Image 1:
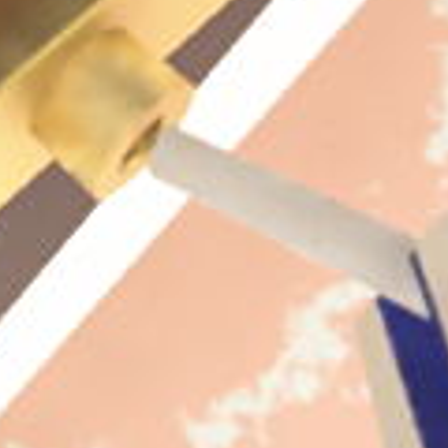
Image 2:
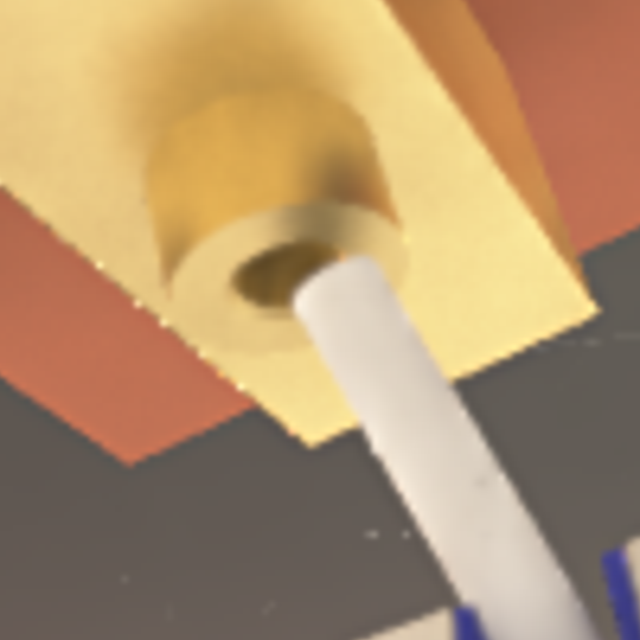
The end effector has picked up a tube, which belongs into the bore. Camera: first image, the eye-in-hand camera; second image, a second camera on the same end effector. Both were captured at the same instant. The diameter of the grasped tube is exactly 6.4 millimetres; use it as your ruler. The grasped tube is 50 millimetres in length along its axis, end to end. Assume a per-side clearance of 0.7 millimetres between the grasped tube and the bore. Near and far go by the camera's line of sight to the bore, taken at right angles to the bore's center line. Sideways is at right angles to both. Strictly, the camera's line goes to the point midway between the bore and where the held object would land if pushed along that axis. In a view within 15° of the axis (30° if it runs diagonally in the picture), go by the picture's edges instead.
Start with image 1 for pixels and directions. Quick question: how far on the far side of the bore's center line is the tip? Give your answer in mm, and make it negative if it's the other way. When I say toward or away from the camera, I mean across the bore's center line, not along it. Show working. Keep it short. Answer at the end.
Image 1: tip at (160, 150), bore at (145, 143)
Image 2: tip at (336, 285), bore at (290, 282)
Let g be the gap along the axis, d the offset away from image 1's camera, and s the offset downward in image 1
s ≈ -0.6 mm
In image 1 it looks 1.7 mm out along the axis: 0.97 g + 0.23 d = 1.7
In image 2 it looks 3.0 mm across the axis (right is positive): -0.76 d - 0.65 s = 3.0
Solving: g = 2.6 mm, d = -3.4 mm
So: -3.4

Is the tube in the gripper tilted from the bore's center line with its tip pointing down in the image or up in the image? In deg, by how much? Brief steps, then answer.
Tip at (160, 150)
20 mm back along its center line: (346, 240)
If it were straight, that would be at (316, 291)
The difference has a component of 57.2 px up in the image
At about 10.0 px/mm, that's 57.2 / 10.0 = 5.7 mm
Its tail end leans asin(5.7 / 20) = 17° that way, so its tip points down in the image
So: 17° down
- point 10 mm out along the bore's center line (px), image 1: (216, 207)
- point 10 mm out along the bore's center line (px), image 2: (321, 400)
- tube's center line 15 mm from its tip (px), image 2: (442, 467)
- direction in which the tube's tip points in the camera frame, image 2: [-0.47, -0.81, 0.34]
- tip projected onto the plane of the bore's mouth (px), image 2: (327, 256)
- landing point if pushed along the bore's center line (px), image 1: (143, 134)
